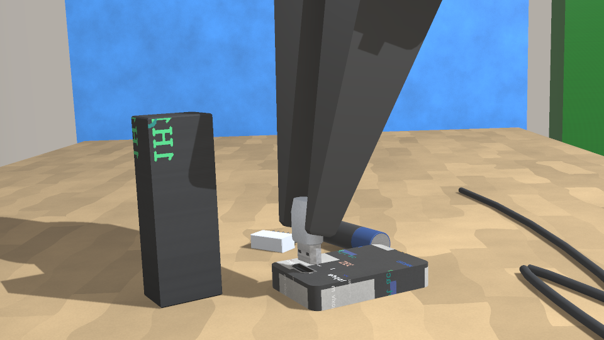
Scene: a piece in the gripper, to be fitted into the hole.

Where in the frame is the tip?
[308, 261]
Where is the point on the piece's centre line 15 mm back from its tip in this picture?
[307, 228]
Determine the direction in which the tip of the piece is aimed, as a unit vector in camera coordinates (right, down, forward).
[0.04, 0.99, 0.16]
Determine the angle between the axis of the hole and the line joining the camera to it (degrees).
73
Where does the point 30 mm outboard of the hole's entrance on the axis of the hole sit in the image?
[299, 202]
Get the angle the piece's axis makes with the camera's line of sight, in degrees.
74
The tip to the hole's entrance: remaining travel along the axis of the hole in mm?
4.2 mm
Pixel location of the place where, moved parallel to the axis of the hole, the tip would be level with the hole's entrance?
[308, 270]
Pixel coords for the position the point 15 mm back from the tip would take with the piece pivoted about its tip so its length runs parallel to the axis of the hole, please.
[307, 228]
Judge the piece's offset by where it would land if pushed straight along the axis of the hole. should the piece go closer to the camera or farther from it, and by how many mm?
farther from the camera, 3.5 mm
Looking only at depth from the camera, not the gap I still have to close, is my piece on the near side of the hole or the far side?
It's on the near side.
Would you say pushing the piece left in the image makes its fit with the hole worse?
No
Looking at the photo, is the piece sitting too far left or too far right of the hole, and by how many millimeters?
Too far right, 2.9 mm
